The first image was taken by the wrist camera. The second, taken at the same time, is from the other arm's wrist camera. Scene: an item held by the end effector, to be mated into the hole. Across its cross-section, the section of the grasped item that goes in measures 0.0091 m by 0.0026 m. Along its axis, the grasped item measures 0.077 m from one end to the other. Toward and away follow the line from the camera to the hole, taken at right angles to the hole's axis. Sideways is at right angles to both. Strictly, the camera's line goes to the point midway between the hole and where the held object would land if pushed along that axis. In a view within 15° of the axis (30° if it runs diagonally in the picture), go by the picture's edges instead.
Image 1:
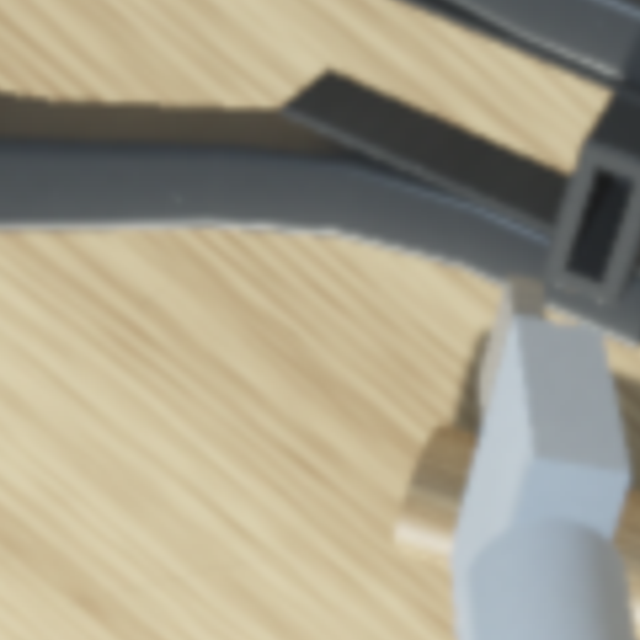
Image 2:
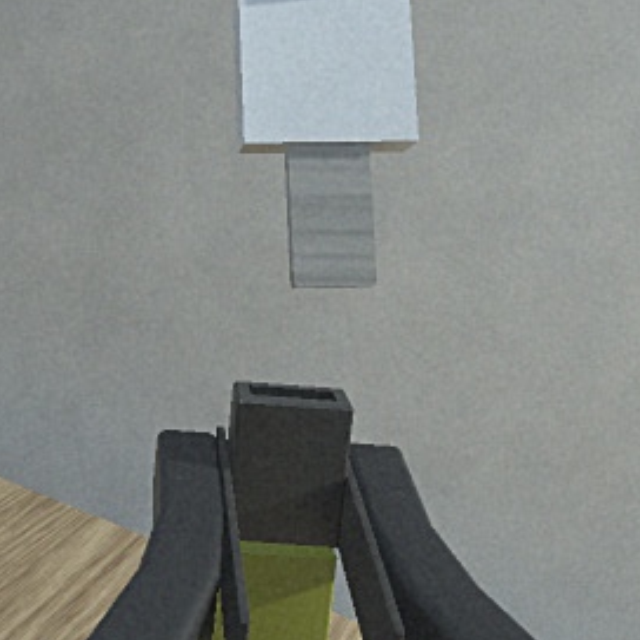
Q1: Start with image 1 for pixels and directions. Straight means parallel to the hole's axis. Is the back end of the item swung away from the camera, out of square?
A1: No
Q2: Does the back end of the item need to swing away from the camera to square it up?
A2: Yes
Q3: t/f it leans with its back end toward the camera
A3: true
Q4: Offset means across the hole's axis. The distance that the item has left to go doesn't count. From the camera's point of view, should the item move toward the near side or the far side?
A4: Toward the near side.
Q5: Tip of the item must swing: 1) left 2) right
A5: 2
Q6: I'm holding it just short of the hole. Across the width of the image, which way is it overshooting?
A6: To the left.
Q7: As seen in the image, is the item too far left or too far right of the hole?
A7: Too far left
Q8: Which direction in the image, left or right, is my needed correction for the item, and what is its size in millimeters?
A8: Right, 1.9 mm
